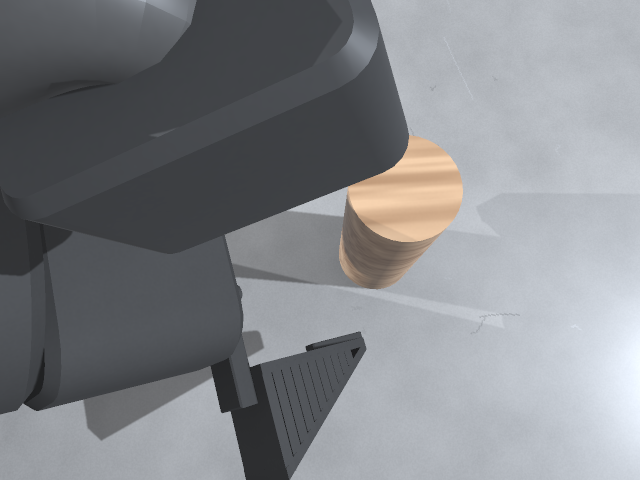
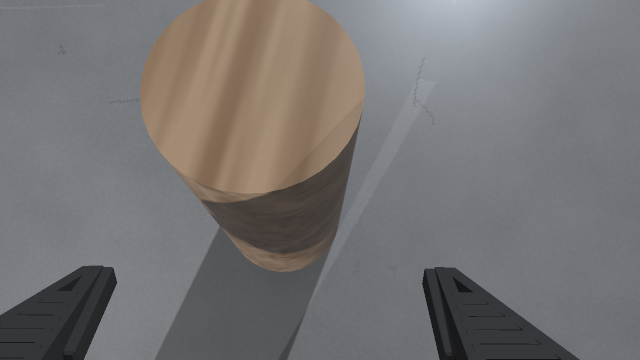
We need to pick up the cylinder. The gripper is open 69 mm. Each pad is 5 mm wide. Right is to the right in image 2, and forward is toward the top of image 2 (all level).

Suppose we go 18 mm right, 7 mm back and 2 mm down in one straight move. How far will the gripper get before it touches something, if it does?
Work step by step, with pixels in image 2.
Path of the gripper's tip: (269, 274) to (349, 308)
Height above the table: 38 mm to 36 mm
Nothing is in the way.
Answer: All the way
